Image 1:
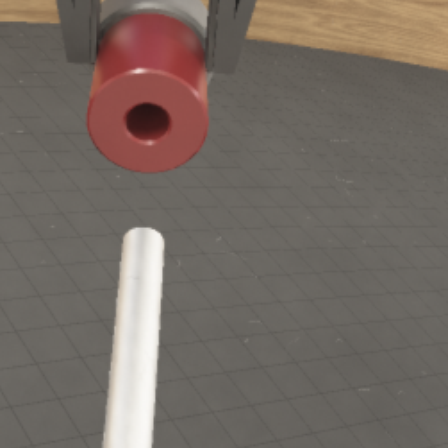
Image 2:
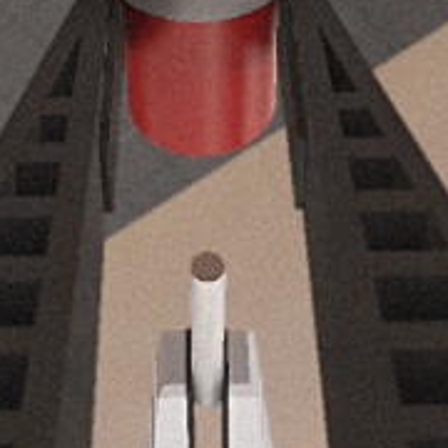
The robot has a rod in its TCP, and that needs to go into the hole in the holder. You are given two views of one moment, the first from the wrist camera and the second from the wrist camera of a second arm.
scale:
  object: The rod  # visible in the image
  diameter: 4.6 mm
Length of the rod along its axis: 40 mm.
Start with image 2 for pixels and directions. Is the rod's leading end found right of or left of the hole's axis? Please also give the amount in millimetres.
Right, 0.5 mm
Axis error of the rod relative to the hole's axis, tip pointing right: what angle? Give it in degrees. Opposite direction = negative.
+0.4
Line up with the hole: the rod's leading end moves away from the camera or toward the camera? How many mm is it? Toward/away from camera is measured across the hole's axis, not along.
Away, 1.2 mm
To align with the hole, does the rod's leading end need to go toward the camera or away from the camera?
Away
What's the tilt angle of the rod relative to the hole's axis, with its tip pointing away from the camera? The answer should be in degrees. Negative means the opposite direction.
-6.4
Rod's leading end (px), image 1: (143, 242)
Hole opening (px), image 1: (147, 123)
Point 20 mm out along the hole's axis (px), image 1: (142, 202)
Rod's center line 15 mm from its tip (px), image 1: (135, 342)
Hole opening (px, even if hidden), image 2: (201, 102)
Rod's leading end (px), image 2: (207, 267)
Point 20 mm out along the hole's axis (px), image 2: (203, 211)
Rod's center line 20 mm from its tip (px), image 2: (207, 336)
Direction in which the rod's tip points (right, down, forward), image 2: [-0.03, -0.65, -0.76]
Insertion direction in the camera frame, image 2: [-0.03, -0.73, -0.68]
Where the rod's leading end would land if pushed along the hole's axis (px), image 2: (205, 109)
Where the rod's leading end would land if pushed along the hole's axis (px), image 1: (151, 116)
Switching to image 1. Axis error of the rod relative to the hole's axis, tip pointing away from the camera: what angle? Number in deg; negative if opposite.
-6.4
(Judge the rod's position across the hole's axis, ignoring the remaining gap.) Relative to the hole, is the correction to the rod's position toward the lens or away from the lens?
Away from the lens
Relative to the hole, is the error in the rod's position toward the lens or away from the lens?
Toward the lens
